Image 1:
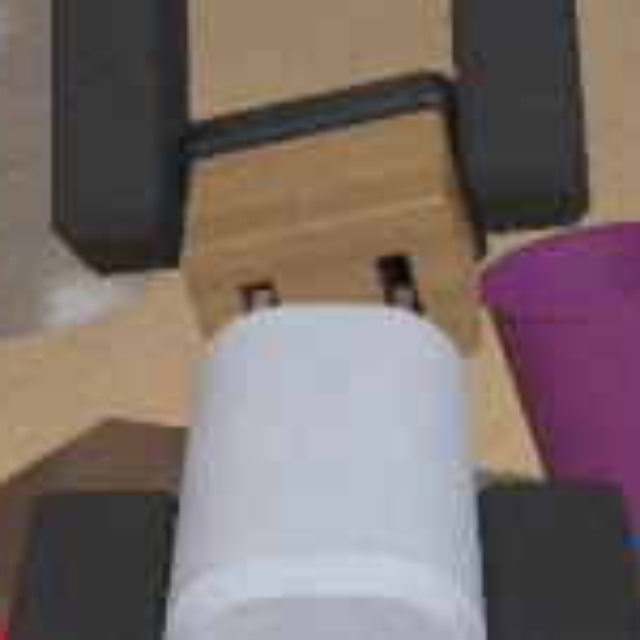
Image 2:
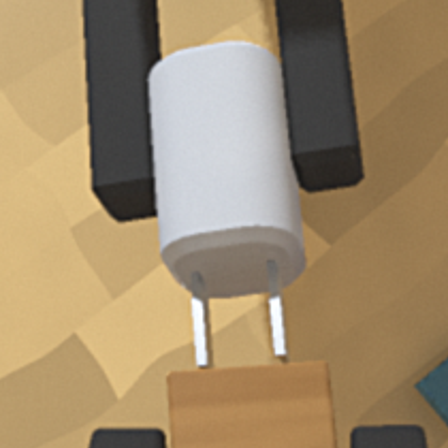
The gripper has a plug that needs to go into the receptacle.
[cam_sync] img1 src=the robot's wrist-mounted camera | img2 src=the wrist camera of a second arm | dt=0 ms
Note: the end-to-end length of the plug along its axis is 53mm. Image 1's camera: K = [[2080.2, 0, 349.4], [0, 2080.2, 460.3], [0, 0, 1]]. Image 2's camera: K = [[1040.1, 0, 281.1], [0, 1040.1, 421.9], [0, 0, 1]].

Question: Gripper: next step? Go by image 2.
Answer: Roll the plug 12° counterclockwise, as seen from its back end. Then push it straight in.
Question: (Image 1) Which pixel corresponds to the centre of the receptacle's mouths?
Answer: [333, 305]
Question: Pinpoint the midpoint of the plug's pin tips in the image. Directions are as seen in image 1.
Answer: [333, 316]
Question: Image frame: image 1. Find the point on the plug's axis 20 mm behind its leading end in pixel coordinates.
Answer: [331, 444]
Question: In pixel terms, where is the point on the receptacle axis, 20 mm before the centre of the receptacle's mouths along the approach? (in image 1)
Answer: [330, 430]
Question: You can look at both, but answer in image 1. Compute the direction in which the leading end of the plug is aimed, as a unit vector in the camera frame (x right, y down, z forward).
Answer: [0.00, -0.59, 0.81]
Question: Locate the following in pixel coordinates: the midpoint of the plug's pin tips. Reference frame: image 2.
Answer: [244, 367]
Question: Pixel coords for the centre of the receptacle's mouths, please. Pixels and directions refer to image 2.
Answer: [246, 382]
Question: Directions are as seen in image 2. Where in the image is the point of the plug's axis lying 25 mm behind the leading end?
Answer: [232, 226]
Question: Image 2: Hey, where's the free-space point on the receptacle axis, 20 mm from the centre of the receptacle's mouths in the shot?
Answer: [236, 267]
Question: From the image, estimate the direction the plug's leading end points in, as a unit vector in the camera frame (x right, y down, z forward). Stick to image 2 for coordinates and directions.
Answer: [0.09, 0.96, -0.26]
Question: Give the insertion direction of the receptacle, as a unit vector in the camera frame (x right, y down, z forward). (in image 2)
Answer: [0.09, 0.96, -0.26]
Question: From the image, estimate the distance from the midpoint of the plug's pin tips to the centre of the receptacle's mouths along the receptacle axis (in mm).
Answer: 2.4 mm
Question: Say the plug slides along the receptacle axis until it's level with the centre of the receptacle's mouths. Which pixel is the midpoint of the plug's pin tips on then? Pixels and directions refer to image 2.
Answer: [245, 381]
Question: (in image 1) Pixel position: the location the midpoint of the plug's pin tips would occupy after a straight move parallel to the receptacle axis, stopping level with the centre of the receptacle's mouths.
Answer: [333, 302]
